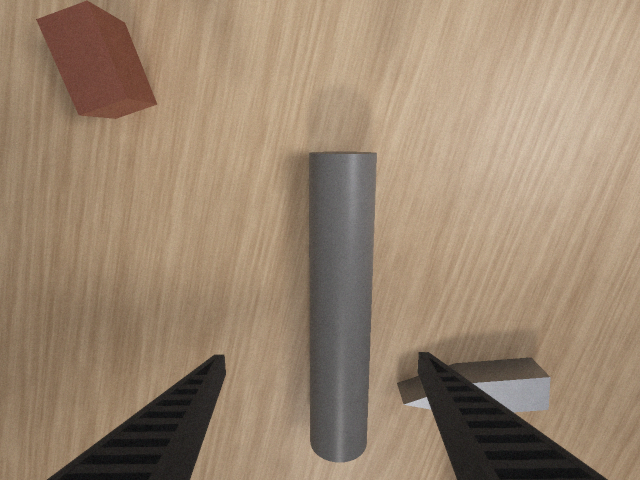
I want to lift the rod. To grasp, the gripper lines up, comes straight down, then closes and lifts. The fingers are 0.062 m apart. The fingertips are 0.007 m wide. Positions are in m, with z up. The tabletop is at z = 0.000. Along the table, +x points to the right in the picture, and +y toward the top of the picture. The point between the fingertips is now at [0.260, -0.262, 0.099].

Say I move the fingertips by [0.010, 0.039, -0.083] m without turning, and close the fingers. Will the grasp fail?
No.

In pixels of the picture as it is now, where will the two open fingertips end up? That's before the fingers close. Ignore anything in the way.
[277, 202] and [403, 201]

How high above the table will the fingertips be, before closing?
0.017 m
